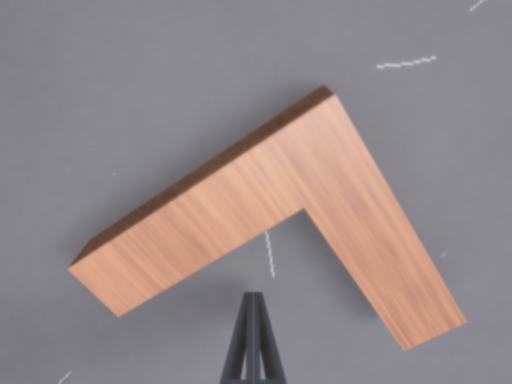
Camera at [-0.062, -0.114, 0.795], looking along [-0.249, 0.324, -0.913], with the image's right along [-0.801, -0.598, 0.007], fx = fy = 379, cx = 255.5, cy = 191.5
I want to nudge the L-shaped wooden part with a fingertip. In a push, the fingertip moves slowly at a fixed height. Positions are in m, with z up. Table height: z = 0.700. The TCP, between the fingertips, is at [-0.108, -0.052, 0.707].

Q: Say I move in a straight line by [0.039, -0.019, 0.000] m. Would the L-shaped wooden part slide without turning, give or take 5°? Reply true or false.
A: false

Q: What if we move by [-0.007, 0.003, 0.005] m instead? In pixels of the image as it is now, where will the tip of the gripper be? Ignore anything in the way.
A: [267, 341]
